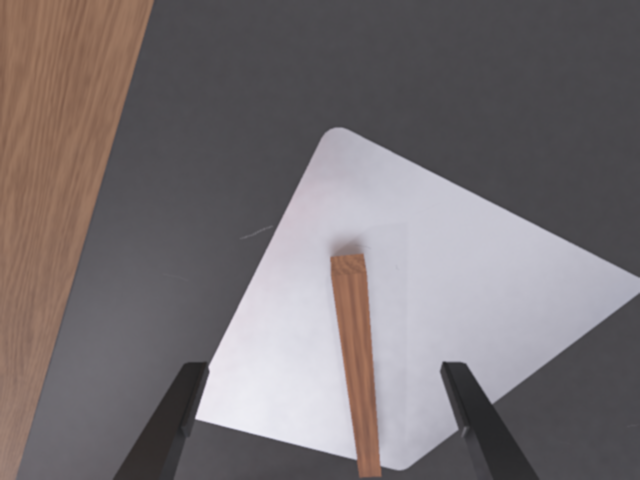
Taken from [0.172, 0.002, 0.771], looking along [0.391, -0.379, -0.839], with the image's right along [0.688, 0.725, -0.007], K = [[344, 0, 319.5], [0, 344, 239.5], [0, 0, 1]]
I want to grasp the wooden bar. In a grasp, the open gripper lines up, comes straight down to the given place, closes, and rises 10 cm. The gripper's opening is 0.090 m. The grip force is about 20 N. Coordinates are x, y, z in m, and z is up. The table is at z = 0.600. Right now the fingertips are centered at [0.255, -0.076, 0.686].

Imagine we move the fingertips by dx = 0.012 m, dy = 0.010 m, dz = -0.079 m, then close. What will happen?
The fingers miss it, and close on air.

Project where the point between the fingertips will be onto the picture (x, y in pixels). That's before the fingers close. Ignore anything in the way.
[350, 252]

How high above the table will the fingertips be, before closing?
0.007 m
